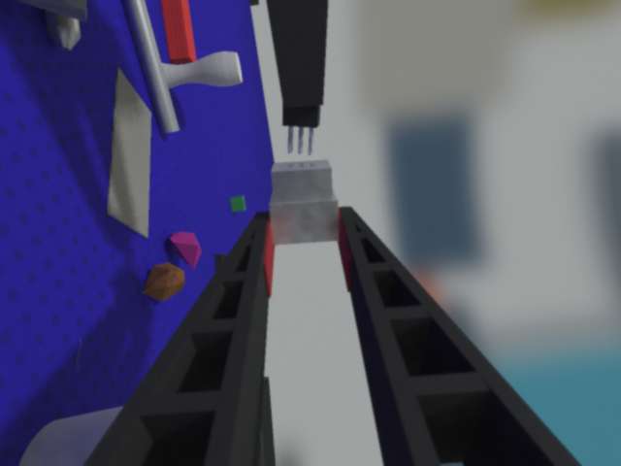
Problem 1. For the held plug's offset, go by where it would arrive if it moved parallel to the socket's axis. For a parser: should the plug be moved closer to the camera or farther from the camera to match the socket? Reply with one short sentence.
It should be moved closer to the camera.
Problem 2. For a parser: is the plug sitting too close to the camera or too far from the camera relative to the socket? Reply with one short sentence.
It is too far from the camera.
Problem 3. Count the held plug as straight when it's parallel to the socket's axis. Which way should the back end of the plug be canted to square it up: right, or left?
It should be canted left.
